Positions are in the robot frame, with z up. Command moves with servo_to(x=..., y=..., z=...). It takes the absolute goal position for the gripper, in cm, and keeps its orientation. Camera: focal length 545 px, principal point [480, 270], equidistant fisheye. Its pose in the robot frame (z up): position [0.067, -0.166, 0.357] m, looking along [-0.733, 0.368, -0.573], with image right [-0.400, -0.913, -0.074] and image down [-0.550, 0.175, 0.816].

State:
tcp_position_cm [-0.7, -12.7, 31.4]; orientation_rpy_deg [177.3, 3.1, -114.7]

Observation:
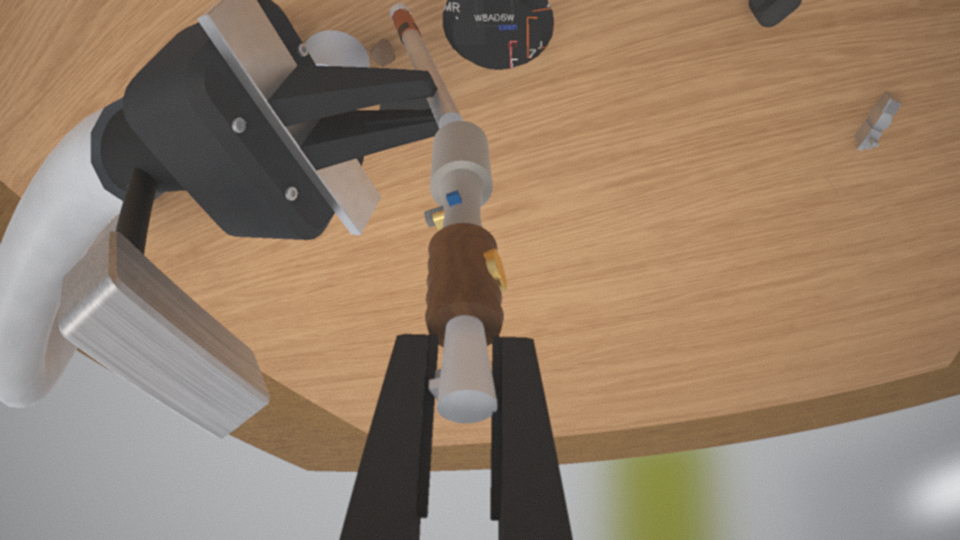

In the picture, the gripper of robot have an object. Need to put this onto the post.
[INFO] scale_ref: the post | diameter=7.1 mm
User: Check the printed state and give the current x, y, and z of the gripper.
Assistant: [-0.7, -12.7, 31.4]
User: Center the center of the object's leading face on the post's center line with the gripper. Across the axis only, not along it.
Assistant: servo_to(x=-0.7, y=-12.7, z=31.4)
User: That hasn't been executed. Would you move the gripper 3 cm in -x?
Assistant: servo_to(x=-3.7, y=-12.7, z=31.4)
